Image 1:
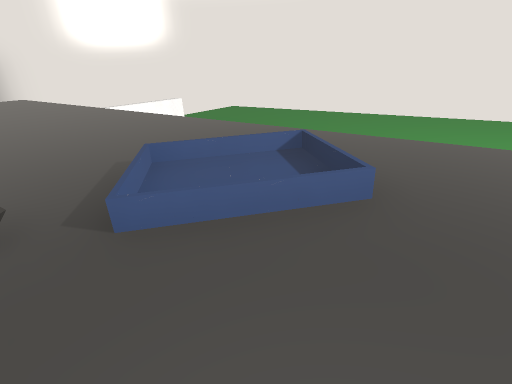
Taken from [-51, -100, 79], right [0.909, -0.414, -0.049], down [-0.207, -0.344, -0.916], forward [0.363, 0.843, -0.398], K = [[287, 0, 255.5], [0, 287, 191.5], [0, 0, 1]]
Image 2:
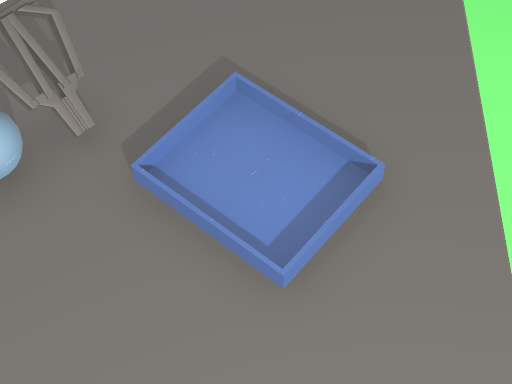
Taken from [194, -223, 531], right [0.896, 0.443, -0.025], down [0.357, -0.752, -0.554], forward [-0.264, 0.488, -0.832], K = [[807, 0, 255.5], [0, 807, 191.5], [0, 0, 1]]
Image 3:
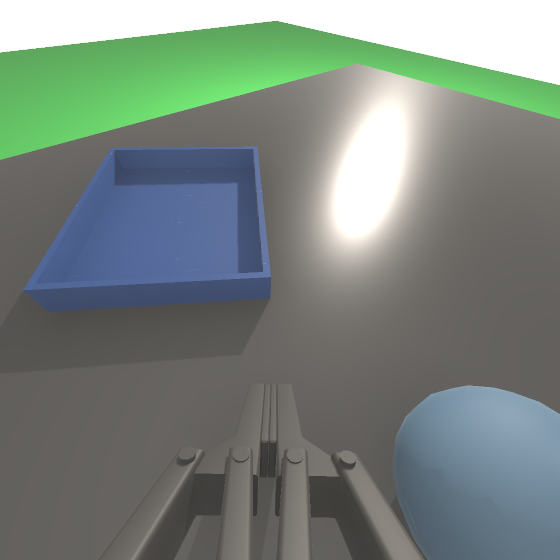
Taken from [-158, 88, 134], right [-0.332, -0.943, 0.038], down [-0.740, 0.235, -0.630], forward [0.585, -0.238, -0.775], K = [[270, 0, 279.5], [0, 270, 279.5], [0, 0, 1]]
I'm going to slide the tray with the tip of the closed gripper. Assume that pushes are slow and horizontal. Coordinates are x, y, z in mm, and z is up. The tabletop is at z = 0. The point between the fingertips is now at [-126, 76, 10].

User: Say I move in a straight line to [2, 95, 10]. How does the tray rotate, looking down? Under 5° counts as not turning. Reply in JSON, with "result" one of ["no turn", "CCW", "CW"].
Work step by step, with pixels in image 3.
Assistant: The push goes from [270, 398] to [186, 224].
In image 3, it goes mostly up.
The center of mass is at [178, 215]. Projected to the push's height, it's at [176, 209].
The push's line passes through the center of mass.
Pushing up, through the center of mass, slides it with almost no turn.
Answer: {"result": "no turn"}
